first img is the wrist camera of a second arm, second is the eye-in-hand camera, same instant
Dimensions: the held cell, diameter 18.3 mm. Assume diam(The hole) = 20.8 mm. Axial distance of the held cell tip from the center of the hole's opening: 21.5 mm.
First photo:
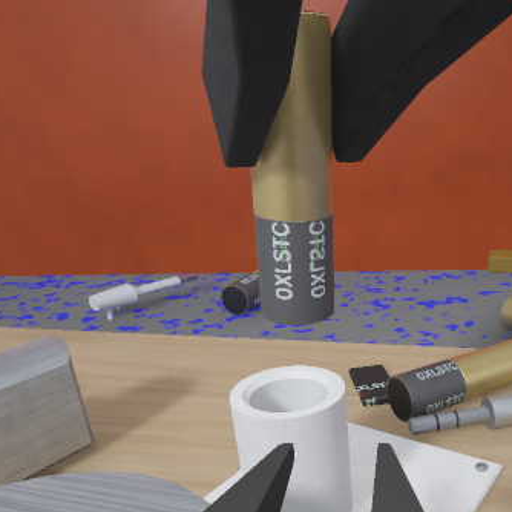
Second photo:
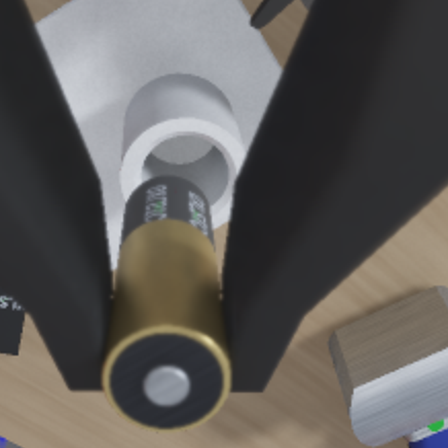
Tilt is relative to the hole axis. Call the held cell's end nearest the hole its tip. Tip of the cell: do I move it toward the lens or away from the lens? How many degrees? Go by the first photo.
Toward the lens, 3°

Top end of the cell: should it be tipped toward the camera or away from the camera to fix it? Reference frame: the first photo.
away

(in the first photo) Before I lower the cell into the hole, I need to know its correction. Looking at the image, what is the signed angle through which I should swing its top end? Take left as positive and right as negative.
3°

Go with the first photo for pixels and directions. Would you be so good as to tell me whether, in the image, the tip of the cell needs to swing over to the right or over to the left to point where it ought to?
It needs to swing 3° over to the right.

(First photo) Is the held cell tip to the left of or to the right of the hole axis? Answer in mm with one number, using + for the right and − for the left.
+5
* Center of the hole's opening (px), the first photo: (288,390)
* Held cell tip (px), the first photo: (298,311)
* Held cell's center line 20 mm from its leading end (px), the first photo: (294,233)
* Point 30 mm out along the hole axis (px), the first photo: (276,281)
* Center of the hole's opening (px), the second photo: (185,178)
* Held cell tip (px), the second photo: (167,215)
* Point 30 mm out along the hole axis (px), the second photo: (191,235)
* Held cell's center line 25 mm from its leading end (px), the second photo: (167,264)
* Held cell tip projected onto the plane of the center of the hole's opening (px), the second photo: (165,176)
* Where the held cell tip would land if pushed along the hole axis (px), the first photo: (305,386)

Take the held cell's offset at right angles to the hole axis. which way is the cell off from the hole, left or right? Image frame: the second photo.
left

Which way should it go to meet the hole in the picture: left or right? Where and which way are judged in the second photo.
Right
